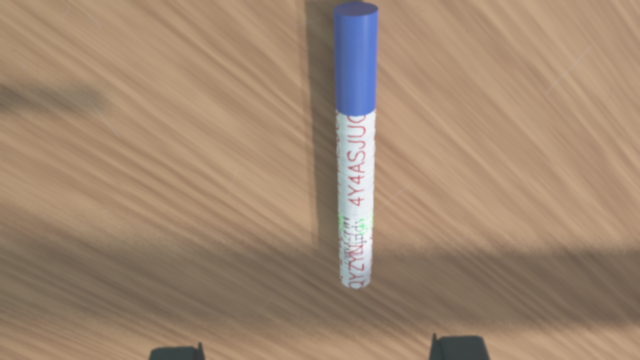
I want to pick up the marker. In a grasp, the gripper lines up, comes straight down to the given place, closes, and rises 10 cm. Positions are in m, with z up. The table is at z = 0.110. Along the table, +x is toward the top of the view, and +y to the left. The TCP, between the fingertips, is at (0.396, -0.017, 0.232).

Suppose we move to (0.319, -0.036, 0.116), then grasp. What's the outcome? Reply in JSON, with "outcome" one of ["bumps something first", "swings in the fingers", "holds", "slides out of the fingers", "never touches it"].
{"outcome": "holds"}
